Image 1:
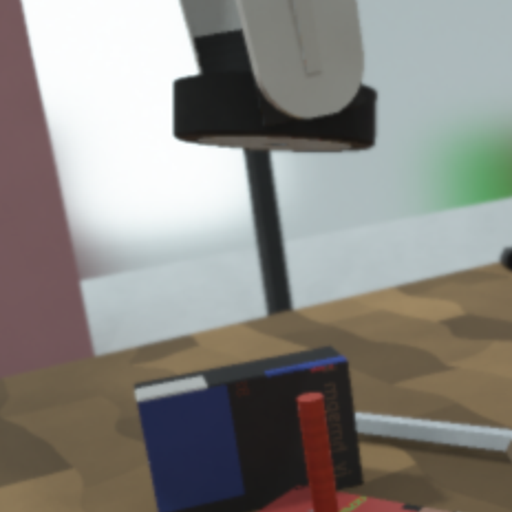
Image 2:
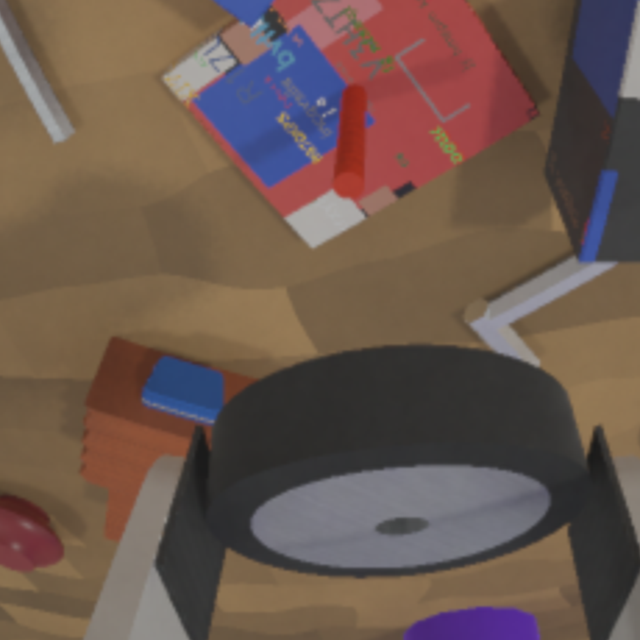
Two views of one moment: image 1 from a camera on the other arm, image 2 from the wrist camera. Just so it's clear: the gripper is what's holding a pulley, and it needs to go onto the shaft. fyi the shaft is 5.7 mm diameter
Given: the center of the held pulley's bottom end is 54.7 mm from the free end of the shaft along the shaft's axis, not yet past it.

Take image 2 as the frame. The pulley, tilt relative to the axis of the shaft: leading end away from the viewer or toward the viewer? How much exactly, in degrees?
10.3° toward
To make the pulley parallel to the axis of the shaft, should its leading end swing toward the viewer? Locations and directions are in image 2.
No
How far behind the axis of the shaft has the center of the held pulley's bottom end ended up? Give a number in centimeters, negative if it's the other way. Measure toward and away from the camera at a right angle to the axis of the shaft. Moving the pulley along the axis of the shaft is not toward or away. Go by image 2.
0.18
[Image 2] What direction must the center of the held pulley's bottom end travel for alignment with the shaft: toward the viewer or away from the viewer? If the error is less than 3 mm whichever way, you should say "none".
none
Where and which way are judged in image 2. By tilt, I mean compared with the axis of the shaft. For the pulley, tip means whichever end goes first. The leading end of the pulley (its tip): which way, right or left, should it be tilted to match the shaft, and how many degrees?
Right, 4.0°
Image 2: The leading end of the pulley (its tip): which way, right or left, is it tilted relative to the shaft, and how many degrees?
Left, 4.0°
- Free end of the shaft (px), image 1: (309, 397)
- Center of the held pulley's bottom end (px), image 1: (275, 144)
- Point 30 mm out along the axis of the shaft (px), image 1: (291, 263)
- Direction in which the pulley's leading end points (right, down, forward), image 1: [-0.03, 0.99, 0.13]
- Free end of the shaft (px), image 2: (348, 186)
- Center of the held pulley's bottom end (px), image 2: (393, 439)
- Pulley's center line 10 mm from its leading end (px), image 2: (400, 514)
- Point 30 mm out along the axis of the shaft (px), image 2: (341, 295)
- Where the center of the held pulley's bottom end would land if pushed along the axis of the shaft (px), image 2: (386, 195)
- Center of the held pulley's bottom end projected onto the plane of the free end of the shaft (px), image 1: (309, 387)
